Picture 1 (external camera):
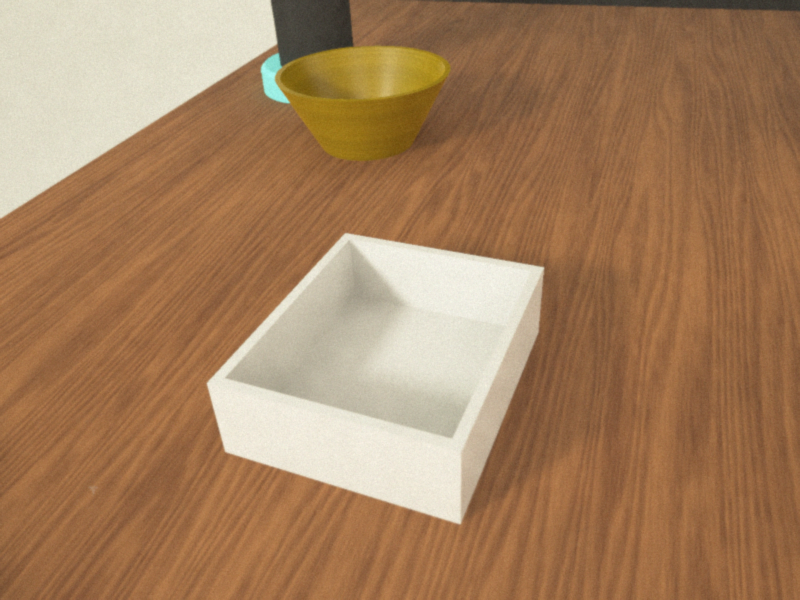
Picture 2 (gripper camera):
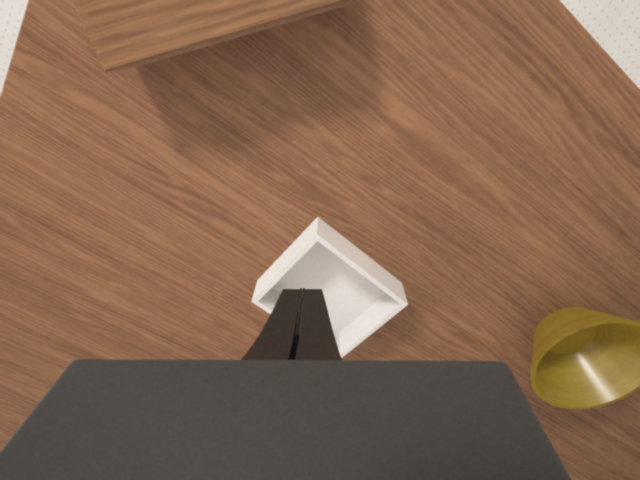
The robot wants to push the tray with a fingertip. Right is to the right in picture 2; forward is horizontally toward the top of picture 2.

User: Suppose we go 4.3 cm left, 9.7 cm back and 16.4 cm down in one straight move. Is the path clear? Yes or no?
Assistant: No
